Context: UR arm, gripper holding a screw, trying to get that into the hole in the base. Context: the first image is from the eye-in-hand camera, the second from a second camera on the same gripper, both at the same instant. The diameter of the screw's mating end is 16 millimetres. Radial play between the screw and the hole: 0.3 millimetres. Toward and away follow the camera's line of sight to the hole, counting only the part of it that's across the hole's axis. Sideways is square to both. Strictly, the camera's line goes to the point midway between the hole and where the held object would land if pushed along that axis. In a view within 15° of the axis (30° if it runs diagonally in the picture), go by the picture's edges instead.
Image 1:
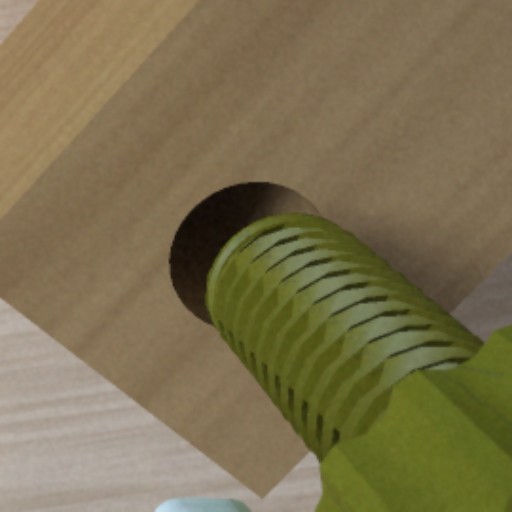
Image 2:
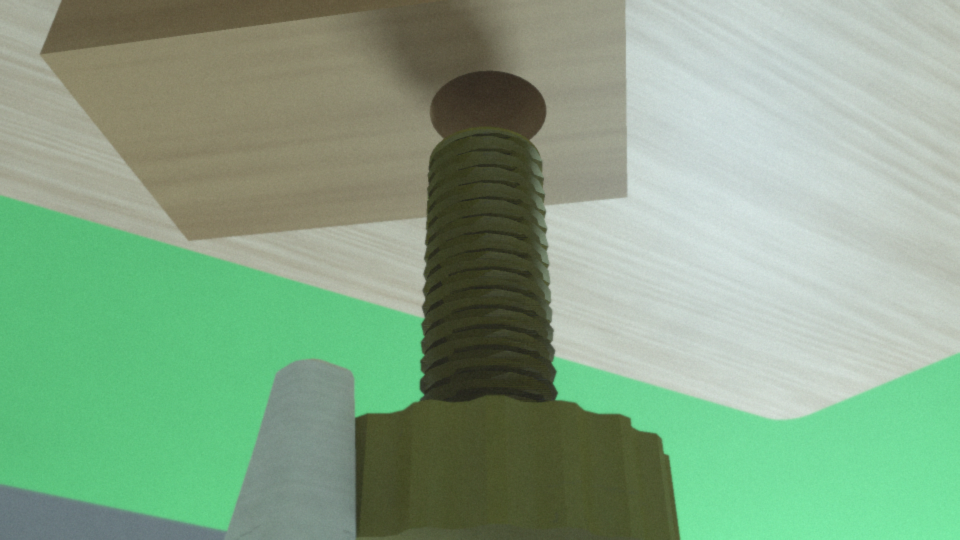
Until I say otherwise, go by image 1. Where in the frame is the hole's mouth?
[250, 257]

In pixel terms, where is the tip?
[285, 286]

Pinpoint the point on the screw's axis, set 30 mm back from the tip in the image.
[463, 467]

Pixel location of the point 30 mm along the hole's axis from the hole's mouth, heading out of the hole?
[402, 415]

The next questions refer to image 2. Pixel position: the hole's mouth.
[488, 114]

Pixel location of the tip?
[485, 162]

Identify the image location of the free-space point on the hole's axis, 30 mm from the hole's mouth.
[491, 295]

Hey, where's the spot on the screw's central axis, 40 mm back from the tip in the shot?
[488, 441]

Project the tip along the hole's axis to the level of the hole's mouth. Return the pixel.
[484, 117]

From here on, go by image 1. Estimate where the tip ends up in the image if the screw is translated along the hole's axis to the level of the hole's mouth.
[249, 250]

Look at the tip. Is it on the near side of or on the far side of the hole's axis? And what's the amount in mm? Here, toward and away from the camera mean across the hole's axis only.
near side, 0.7 mm

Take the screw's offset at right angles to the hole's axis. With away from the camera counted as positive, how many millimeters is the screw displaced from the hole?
-0.7 mm

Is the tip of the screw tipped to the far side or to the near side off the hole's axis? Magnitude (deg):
0.0°

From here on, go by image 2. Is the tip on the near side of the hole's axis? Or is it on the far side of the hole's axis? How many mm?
far side, 0.7 mm

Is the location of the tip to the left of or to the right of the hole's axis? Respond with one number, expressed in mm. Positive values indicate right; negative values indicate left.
-0.5

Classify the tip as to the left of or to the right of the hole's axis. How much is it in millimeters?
left, 0.5 mm
